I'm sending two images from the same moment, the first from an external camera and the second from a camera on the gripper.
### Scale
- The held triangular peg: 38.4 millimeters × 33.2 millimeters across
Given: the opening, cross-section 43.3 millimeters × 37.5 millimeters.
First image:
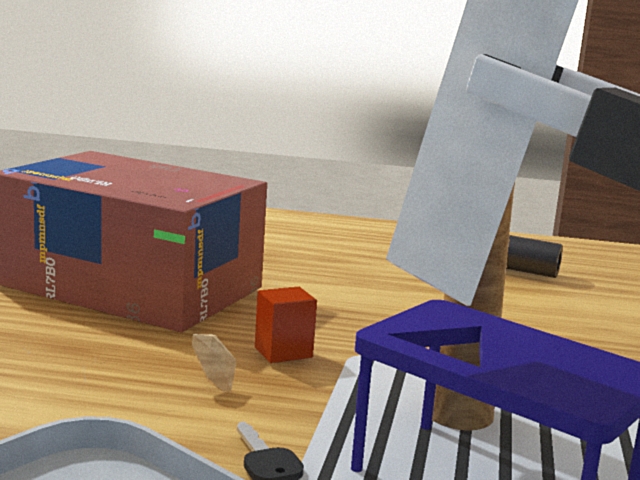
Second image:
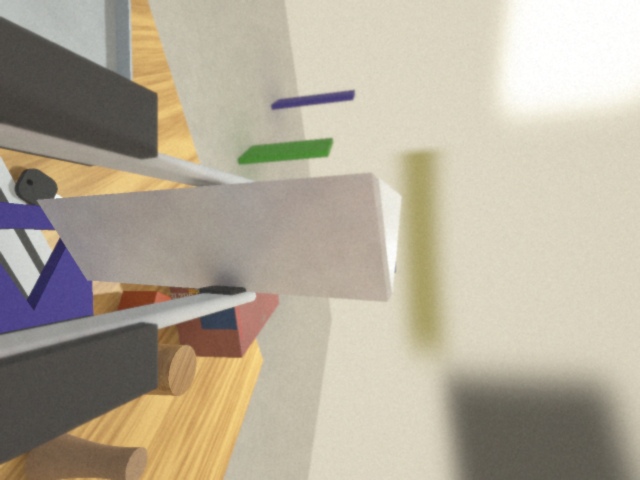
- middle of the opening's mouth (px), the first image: (449, 341)
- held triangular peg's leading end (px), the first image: (441, 279)
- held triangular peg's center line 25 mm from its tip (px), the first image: (462, 218)
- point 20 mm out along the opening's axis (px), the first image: (455, 293)
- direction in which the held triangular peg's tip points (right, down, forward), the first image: [-0.25, 0.90, 0.37]
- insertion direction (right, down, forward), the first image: [-0.07, 0.96, 0.28]
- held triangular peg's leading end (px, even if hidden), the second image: (85, 230)
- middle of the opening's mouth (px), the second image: (32, 255)
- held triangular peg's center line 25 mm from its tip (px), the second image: (124, 229)
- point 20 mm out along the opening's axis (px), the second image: (69, 254)
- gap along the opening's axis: 28.2 mm
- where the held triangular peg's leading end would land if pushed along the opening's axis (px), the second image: (33, 232)
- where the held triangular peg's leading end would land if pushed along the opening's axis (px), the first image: (433, 348)
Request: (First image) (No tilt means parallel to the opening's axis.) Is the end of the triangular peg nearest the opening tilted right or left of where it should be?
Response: left
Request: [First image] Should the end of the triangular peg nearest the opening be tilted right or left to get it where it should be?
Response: right
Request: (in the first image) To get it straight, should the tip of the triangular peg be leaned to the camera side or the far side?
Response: Lean it 4° to the camera side.
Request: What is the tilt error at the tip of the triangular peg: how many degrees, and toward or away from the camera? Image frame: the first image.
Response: 4° away from the camera
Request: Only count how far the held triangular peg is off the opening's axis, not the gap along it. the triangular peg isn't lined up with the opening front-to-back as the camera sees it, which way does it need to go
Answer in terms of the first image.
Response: back, away from the camera
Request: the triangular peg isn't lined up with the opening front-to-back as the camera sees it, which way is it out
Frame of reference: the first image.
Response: forward, toward the camera
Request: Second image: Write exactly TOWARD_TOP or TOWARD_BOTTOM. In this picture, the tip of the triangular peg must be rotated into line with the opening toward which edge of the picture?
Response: TOWARD_BOTTOM
